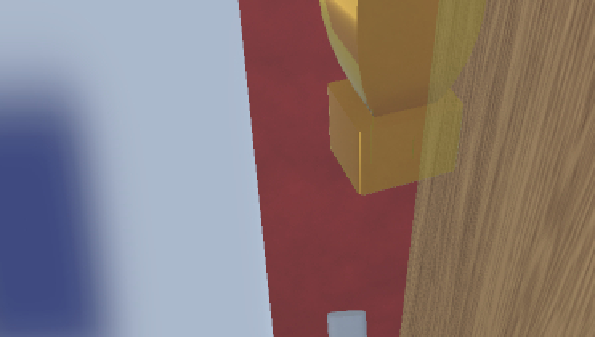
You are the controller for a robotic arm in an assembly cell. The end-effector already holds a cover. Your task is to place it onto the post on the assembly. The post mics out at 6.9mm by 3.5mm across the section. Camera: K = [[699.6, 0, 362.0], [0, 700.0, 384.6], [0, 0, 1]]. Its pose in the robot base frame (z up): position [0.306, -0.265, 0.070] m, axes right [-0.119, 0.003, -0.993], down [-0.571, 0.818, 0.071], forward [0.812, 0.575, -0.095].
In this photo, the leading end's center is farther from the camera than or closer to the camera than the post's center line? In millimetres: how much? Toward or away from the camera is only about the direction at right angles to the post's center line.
Closer, 0.8 mm
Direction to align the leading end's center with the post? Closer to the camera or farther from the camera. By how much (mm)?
Farther, 0.8 mm
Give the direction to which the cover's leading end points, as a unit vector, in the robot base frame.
[0.33, 0.94, -0.03]
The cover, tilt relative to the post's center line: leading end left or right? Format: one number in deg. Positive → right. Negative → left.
-3
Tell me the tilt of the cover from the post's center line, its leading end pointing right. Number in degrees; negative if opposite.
-3
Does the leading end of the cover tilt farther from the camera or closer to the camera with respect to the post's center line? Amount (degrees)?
Farther, 33 degrees
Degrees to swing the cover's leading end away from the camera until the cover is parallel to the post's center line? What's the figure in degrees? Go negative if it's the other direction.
-33
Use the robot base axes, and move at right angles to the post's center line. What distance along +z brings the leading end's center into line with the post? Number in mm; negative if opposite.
+9.0
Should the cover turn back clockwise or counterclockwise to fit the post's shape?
clockwise
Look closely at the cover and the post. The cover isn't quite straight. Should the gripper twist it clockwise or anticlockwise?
clockwise
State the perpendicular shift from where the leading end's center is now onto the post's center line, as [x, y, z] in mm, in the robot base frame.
[1.8, 0.7, 9.0]
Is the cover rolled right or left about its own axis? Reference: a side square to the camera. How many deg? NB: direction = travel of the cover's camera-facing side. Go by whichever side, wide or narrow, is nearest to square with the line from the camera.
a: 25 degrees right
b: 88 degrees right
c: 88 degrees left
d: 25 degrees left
a
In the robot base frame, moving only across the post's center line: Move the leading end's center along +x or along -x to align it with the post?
+x
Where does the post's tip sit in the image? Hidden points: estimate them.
[346, 313]
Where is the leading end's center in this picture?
[392, 159]
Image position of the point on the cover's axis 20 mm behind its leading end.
[397, 39]
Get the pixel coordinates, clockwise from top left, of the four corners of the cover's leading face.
[328, 147], [421, 124], [457, 171], [359, 197]
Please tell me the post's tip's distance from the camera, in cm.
12.6 cm
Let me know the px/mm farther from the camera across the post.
1.6
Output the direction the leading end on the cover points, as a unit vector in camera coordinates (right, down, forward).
[0.00, 0.58, 0.82]
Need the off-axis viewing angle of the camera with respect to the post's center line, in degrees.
74 degrees
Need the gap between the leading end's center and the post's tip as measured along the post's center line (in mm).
25.9 mm
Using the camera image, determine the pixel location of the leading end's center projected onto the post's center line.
[336, 162]
